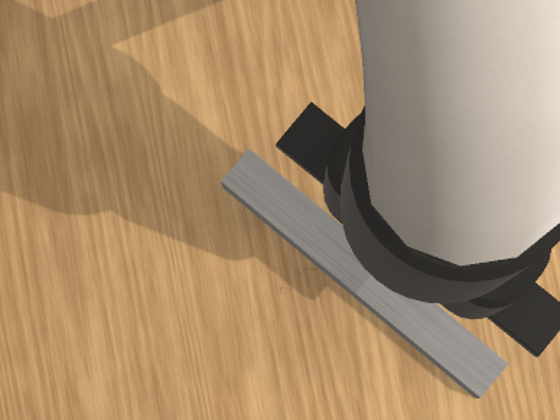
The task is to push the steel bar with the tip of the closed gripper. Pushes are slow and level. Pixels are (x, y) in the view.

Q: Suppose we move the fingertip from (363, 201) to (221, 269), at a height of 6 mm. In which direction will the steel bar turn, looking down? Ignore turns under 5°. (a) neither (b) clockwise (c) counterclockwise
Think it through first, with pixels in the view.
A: In the view, it goes mostly left.
The center of mass is at (362, 274).
The push's line passes above the center of mass.
Pushing left, above the center of mass, turns it counterclockwise.
Answer: c
